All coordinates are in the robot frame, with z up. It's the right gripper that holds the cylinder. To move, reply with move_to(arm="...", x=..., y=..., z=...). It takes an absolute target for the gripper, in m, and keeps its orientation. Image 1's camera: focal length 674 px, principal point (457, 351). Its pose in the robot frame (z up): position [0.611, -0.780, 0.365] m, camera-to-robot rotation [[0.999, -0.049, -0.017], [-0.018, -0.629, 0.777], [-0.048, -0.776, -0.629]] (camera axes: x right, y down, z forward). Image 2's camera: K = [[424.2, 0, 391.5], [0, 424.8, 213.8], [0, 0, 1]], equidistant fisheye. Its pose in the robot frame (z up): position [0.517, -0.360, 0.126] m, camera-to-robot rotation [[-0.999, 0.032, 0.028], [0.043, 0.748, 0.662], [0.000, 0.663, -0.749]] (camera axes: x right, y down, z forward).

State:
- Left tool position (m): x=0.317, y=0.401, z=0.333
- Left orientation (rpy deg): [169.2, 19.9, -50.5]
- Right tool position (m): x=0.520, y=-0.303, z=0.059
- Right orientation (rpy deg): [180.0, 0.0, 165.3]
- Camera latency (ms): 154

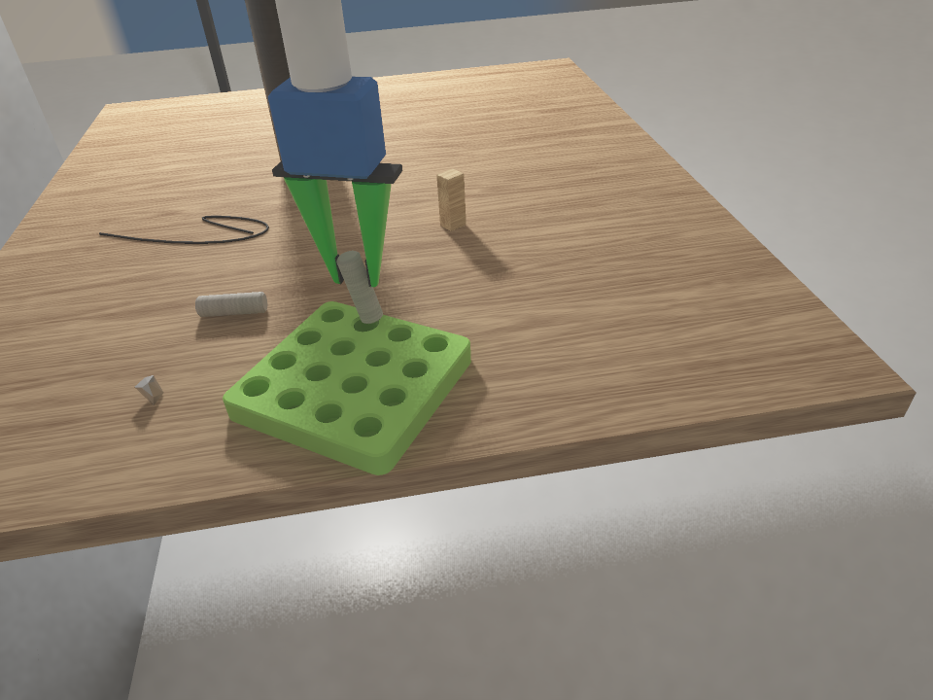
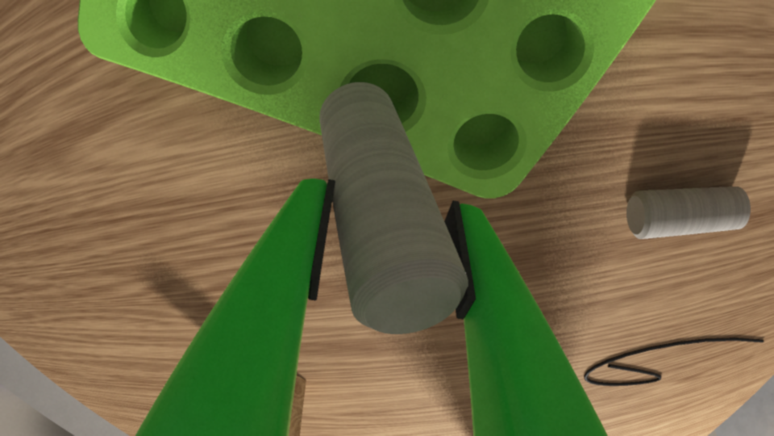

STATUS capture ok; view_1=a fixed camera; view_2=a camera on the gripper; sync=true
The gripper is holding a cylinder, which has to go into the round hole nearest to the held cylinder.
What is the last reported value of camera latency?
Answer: 154 ms

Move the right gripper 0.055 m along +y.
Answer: move_to(arm="right", x=0.520, y=-0.248, z=0.059)
